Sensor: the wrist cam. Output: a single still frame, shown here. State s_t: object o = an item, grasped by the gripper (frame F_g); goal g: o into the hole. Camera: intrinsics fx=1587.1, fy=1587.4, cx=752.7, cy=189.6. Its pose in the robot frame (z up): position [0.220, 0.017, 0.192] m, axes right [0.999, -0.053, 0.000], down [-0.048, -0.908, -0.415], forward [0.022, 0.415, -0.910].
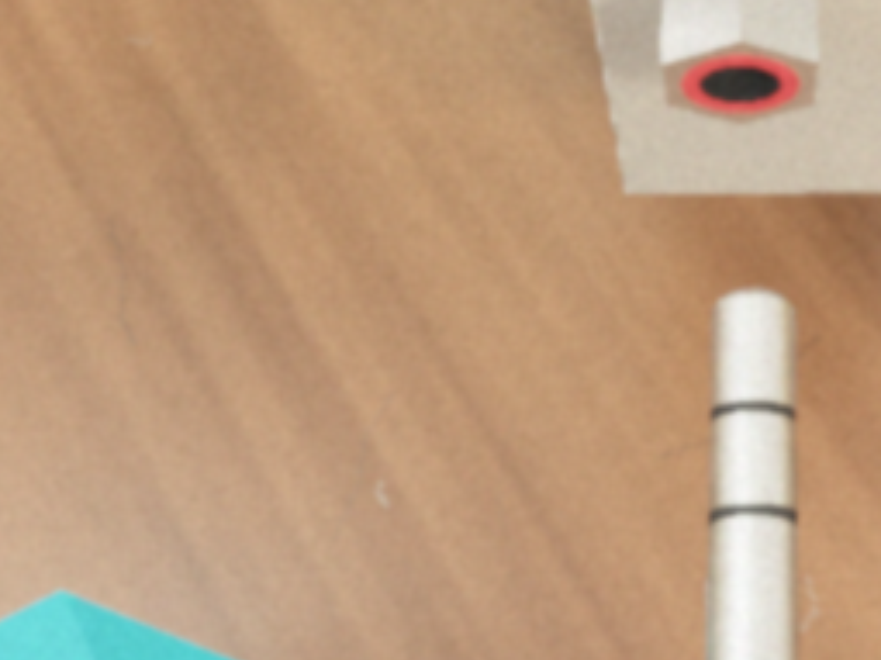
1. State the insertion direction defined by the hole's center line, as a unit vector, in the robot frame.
[0.04, 1.00, 0.00]
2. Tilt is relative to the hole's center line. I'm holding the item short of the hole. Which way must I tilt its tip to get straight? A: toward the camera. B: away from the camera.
A
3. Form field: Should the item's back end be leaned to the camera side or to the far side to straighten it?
The back end should be leaned 3° to the far side.
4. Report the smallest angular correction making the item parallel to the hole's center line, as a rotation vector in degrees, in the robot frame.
[3, 0, 1]
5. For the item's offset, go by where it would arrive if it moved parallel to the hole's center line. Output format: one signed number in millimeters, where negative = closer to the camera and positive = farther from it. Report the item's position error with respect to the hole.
-1.2
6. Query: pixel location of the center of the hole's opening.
(740, 84)
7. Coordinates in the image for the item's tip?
(753, 300)
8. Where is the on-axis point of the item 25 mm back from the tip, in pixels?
(753, 637)
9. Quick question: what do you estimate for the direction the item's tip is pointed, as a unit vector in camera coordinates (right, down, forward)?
[0.00, -0.89, 0.46]
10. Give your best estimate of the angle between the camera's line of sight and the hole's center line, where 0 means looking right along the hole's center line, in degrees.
62°
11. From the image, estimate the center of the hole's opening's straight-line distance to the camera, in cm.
12.9 cm
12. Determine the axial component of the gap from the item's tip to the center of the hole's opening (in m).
0.0191 m
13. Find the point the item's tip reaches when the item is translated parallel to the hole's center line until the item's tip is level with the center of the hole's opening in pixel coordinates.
(751, 77)
